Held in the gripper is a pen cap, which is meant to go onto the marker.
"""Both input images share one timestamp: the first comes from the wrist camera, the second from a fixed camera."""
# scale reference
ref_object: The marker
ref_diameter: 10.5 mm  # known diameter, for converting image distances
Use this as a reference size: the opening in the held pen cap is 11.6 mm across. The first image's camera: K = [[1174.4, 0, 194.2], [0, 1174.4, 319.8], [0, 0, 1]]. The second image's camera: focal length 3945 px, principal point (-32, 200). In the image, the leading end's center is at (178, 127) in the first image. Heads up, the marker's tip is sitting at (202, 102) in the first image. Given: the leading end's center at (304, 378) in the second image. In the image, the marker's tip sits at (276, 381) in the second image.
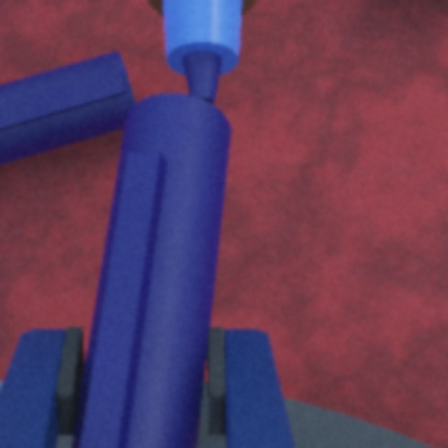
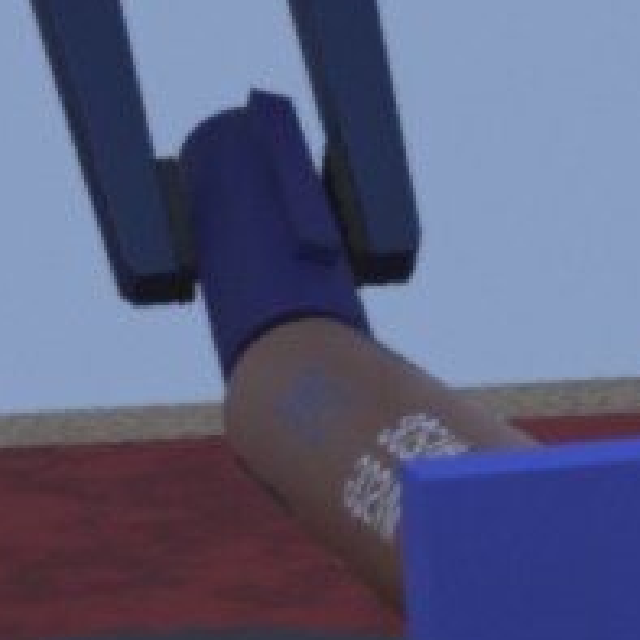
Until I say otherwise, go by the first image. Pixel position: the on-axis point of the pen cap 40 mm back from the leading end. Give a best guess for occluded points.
(140, 405)
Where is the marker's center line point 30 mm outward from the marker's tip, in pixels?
(203, 325)
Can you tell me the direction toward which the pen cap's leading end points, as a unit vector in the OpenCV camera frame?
[0.10, -0.86, 0.50]
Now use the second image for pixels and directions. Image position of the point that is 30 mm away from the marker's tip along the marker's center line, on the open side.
(213, 333)
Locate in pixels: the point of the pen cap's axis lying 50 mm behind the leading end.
(247, 186)
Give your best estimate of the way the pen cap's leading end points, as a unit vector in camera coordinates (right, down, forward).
[0.03, 0.34, -0.94]
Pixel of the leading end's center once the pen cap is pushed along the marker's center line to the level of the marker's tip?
(312, 384)
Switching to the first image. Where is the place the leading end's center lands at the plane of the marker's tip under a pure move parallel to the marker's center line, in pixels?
(178, 104)
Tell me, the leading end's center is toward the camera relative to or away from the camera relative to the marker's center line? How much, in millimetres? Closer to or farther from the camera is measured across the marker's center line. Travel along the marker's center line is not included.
away, 0.5 mm
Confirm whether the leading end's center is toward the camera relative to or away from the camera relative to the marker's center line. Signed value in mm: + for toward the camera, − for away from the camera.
-0.5
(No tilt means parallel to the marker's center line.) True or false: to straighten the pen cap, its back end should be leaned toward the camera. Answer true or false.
false
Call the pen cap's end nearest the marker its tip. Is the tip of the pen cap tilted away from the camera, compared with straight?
Yes
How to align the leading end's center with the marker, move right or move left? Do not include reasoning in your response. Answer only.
right
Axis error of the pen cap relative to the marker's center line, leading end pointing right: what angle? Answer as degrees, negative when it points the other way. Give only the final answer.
6
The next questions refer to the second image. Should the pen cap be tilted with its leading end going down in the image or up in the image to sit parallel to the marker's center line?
up
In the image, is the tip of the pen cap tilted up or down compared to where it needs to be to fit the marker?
down
